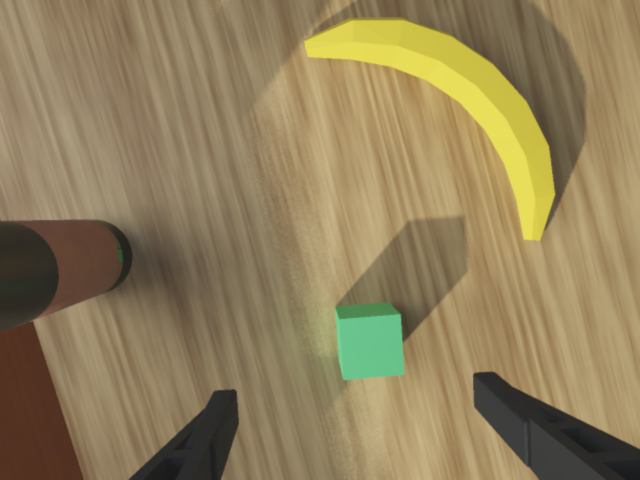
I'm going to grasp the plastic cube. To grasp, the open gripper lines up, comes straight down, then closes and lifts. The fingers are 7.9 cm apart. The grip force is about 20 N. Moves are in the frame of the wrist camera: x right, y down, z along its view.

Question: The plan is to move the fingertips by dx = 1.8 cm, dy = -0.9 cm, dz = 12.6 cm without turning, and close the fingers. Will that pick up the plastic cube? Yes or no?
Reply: Yes
